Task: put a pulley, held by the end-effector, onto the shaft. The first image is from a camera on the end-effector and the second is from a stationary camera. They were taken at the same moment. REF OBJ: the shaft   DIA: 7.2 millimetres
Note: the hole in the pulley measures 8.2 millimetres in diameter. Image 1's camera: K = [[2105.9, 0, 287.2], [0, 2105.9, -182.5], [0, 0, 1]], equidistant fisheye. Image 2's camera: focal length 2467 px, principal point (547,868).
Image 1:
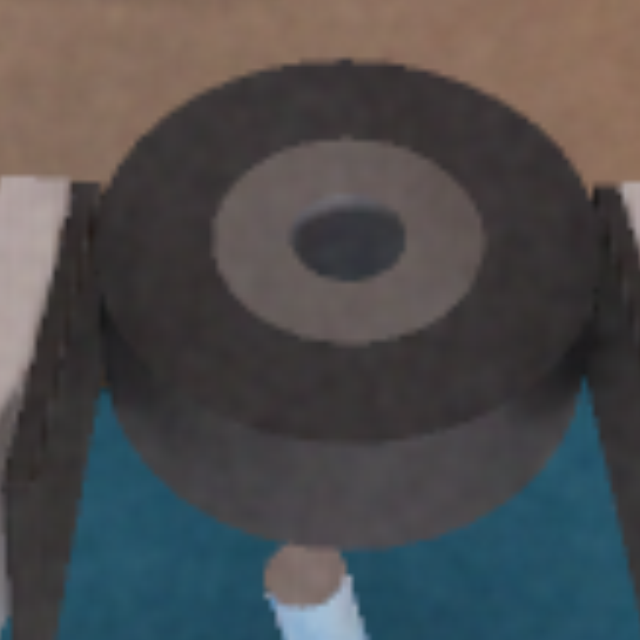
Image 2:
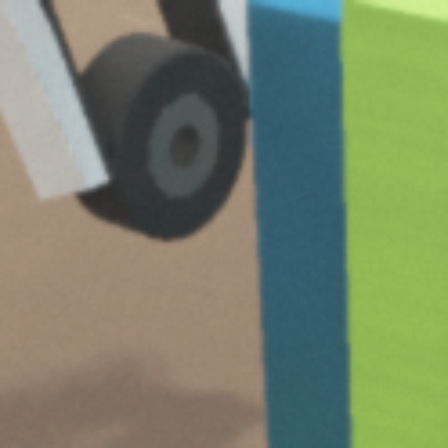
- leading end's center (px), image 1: (344,356)
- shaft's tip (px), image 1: (304,574)
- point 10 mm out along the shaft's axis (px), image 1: (286,514)
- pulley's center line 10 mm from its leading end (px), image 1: (347,271)
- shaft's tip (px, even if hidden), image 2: (304,196)
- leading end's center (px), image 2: (185,147)
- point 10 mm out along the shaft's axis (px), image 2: (257,185)
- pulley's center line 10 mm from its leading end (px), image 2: (146,134)
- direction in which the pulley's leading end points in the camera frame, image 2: [0.80, 0.38, -0.47]
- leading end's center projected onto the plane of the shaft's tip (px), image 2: (328,182)
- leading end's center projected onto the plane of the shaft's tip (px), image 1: (396,565)
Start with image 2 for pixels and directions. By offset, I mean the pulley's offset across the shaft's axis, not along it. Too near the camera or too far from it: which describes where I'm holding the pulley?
Too far from it.
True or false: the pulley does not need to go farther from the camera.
True
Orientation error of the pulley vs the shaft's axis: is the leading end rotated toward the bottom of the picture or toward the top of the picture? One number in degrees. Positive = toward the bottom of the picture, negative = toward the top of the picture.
+3.3
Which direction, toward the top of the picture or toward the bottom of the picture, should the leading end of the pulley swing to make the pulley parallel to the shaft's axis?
up
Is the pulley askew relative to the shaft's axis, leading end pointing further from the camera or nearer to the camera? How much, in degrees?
9.0° nearer
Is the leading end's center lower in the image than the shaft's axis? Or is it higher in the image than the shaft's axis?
higher
